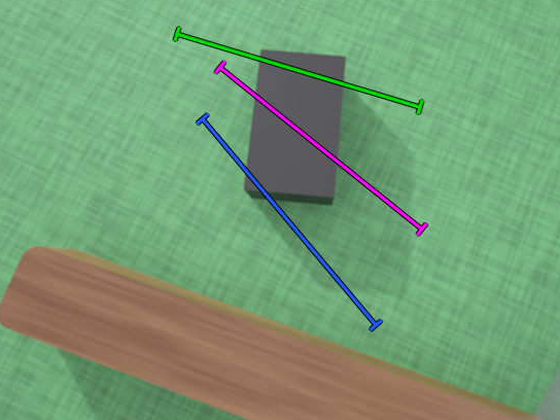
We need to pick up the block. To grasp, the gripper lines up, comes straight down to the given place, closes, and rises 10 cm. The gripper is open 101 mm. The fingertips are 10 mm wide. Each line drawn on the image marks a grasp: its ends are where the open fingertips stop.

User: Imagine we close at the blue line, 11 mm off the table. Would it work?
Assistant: No
